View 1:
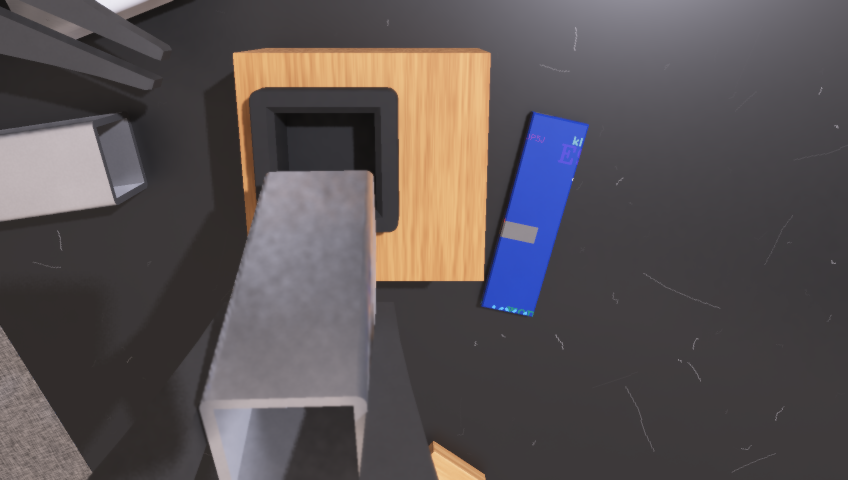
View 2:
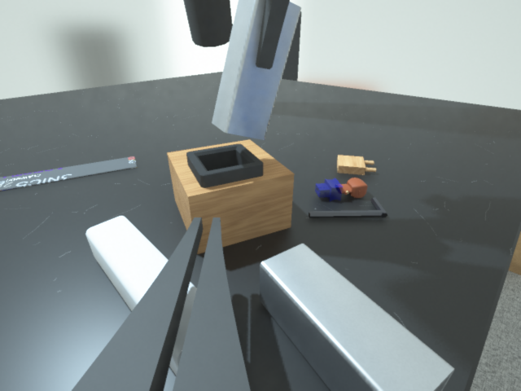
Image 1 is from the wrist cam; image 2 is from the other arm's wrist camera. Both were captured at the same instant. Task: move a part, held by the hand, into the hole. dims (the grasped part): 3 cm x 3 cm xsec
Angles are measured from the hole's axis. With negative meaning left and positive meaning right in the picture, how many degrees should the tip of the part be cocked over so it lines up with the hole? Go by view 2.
17°
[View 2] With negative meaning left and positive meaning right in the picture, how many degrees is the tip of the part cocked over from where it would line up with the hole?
-17°
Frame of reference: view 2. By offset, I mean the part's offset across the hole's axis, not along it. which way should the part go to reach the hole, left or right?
left
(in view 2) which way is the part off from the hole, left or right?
right
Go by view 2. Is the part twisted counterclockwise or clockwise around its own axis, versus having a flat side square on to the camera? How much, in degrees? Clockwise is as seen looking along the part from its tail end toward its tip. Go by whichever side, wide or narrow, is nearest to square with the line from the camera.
Counterclockwise, 24°
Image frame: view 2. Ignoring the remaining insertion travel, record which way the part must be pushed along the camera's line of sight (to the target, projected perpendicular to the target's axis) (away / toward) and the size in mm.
Toward, 5 mm
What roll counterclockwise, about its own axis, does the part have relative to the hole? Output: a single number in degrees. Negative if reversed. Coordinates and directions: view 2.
0
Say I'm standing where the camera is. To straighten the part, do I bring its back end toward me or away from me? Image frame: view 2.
Toward
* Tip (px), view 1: (322, 216)
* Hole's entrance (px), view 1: (325, 163)
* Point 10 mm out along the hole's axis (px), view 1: (320, 170)
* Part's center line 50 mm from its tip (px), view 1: (306, 339)
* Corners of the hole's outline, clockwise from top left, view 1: (272, 113), (374, 113), (376, 211), (279, 211)
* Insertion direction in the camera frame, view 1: [0.00, -0.30, 0.95]
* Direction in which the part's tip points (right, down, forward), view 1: [-0.04, -0.59, 0.81]
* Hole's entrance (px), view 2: (223, 157)
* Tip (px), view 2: (237, 131)
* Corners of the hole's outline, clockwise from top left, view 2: (196, 153), (235, 147), (251, 161), (208, 169)
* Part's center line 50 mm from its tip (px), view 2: (256, 54)
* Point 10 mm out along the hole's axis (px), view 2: (222, 143)
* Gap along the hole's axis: 17 mm
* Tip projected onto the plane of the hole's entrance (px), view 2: (238, 154)
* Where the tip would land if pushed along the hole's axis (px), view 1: (330, 201)
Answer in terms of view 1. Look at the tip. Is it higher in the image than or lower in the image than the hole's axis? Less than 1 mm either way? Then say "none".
Lower
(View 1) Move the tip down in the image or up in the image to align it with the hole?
Up
